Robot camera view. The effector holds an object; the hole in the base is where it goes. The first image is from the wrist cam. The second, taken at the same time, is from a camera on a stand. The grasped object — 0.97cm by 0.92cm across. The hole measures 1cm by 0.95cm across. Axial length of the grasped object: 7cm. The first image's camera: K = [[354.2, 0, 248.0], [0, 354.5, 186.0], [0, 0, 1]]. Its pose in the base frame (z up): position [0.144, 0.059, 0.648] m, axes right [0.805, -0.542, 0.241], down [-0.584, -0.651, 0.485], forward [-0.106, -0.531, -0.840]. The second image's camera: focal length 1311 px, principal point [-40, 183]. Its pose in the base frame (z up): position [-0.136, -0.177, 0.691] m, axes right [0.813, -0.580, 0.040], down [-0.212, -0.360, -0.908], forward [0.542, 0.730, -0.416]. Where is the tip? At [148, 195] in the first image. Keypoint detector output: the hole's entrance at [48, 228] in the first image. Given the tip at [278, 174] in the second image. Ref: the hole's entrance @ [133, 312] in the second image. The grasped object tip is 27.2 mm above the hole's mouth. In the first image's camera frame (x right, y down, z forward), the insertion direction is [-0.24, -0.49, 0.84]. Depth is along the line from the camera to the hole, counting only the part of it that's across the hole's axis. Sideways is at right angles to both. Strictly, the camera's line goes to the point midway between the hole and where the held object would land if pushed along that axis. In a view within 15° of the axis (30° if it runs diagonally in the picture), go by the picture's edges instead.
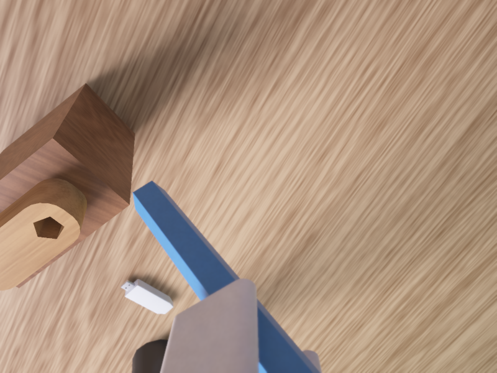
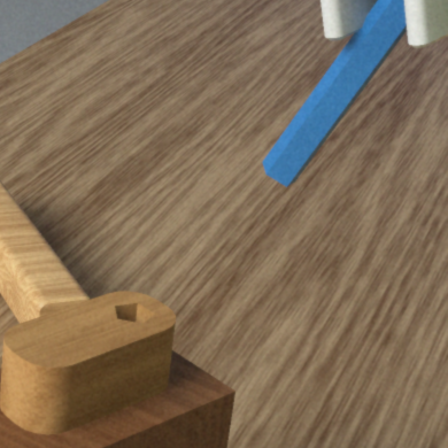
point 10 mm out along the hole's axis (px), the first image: [41, 246]
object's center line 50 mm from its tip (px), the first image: [256, 334]
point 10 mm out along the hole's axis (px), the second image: [137, 276]
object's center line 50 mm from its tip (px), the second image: [395, 12]
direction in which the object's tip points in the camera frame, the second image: [-0.43, 0.75, 0.50]
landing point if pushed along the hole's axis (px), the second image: [263, 269]
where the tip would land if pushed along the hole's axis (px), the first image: [147, 155]
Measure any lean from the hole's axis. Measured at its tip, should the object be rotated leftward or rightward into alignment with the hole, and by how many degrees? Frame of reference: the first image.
Rightward, 25°
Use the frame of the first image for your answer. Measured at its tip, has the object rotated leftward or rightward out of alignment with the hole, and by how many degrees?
Leftward, 25°
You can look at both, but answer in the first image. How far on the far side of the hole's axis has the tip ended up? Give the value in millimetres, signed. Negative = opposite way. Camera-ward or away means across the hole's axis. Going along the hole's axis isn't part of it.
-37
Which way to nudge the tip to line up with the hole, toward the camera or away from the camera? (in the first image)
away
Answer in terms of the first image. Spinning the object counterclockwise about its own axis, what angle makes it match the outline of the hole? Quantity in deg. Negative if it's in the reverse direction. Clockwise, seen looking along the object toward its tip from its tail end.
-1
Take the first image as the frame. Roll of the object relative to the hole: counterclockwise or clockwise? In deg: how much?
counterclockwise, 1°
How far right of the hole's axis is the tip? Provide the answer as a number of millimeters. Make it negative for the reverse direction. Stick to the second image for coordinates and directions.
30
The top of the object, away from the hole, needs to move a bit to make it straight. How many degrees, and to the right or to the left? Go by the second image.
24° to the left
